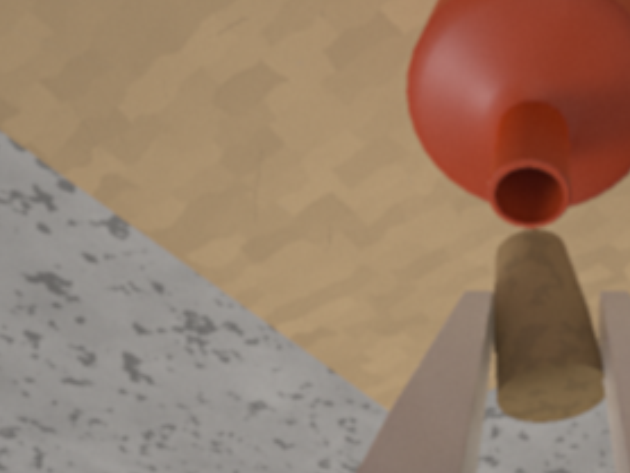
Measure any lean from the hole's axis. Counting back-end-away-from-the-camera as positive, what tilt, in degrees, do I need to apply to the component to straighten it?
-5 degrees

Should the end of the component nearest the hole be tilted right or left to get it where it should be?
right

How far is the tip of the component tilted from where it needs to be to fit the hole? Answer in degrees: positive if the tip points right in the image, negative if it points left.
-9°

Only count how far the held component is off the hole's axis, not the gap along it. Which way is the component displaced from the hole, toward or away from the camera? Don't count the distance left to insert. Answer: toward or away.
toward

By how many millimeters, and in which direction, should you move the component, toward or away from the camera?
9.1 mm away from the camera

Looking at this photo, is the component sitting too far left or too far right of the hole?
It's sitting too far right.

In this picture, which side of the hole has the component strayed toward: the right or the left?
It has strayed toward the right.
